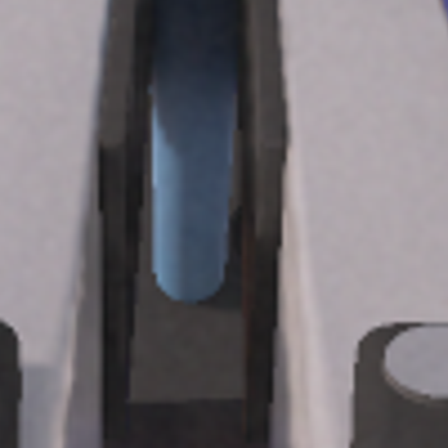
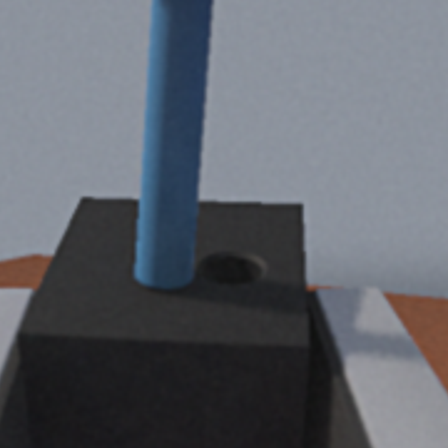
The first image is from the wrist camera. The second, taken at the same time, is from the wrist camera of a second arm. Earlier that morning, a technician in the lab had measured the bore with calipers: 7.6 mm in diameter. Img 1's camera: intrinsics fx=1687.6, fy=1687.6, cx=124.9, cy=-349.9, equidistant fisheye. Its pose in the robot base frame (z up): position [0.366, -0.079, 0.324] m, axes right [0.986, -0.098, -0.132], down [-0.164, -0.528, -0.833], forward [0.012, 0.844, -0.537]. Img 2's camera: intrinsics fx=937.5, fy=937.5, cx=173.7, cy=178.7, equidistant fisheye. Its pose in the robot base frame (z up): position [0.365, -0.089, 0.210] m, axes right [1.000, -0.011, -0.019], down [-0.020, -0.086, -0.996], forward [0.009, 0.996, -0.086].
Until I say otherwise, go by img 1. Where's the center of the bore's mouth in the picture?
(269, 233)
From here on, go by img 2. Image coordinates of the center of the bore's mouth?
(232, 267)
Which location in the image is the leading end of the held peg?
(163, 275)
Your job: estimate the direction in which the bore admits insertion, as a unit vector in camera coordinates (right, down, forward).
[0.02, 0.92, 0.39]
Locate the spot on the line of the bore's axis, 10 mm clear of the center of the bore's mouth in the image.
(233, 191)
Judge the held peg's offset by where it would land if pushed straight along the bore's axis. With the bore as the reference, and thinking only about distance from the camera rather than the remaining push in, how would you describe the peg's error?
Closer to the camera than the target
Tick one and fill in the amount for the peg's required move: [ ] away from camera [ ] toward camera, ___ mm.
Away from camera, 3 mm
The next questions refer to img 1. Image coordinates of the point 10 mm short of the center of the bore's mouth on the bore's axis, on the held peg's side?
(267, 198)
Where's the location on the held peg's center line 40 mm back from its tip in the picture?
(194, 72)
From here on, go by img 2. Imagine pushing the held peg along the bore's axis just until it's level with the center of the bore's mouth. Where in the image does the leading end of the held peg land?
(164, 279)
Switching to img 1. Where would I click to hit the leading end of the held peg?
(190, 270)
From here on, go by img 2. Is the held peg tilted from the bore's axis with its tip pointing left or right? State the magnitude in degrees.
left, 4°
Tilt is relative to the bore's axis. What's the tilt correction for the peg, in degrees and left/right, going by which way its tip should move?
4° right
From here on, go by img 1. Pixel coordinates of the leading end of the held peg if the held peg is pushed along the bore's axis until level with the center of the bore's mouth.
(190, 272)
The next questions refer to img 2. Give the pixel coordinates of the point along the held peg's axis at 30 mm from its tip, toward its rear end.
(181, 23)
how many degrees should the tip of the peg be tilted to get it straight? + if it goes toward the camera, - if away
-4°
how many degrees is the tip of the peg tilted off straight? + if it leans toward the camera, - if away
+4°
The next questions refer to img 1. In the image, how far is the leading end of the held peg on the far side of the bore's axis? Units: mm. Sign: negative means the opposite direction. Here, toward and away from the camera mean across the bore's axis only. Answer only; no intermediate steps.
-3
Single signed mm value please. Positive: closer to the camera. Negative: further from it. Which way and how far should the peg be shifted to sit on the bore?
-3
